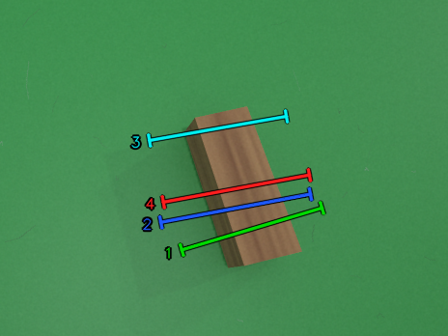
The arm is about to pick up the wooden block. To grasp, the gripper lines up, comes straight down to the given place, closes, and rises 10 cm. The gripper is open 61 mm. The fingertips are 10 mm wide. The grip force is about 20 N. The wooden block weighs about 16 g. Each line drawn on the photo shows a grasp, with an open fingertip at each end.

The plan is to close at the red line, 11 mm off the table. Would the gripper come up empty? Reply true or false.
false
